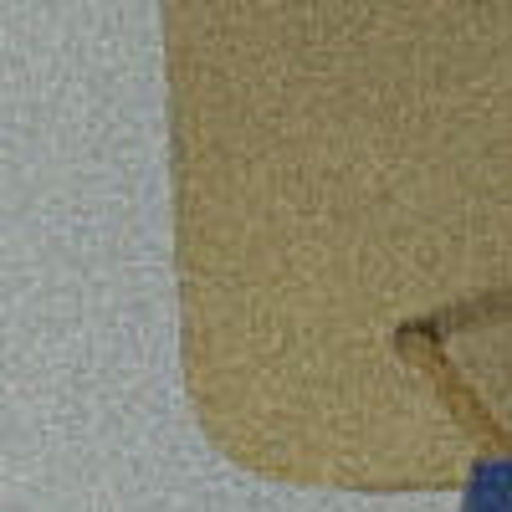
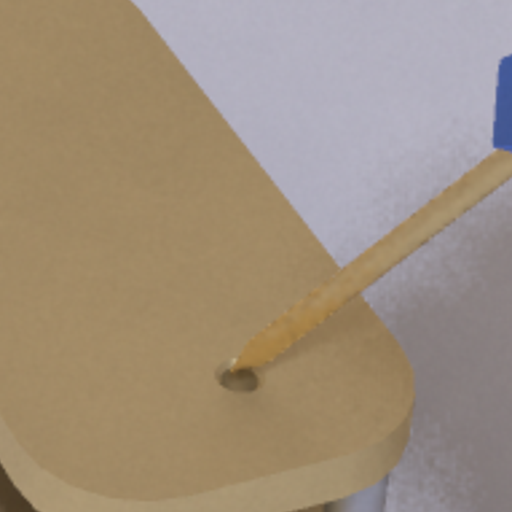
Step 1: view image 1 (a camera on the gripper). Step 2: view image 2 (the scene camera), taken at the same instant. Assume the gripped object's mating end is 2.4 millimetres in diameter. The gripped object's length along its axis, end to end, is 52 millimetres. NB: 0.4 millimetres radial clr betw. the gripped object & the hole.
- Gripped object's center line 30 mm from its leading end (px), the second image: (466, 192)
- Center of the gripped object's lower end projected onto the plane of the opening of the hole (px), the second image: (231, 374)

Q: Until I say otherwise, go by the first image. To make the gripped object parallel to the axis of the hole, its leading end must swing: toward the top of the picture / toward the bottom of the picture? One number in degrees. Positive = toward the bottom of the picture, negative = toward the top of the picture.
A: +11

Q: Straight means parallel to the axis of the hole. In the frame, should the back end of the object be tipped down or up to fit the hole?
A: up

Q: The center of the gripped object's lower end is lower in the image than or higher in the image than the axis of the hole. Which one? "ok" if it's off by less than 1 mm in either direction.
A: ok
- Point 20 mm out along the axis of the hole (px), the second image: (260, 186)
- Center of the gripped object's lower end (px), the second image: (231, 371)

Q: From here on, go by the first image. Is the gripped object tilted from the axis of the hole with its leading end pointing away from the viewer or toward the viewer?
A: Away

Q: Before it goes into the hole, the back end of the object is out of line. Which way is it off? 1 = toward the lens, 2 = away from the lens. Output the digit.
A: 1
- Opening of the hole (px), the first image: (418, 338)
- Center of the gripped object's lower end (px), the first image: (409, 334)
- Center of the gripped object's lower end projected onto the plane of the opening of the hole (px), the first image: (410, 334)
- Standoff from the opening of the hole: 0.2 mm
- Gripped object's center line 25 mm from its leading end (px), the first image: (485, 435)
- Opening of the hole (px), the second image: (240, 375)
